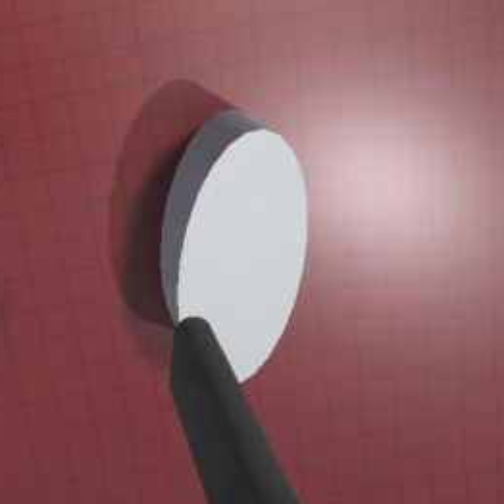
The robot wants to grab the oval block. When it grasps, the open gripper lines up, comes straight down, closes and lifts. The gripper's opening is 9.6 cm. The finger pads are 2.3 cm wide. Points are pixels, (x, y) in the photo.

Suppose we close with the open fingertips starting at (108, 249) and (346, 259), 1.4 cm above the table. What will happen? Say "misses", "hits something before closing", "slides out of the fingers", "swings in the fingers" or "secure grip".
secure grip
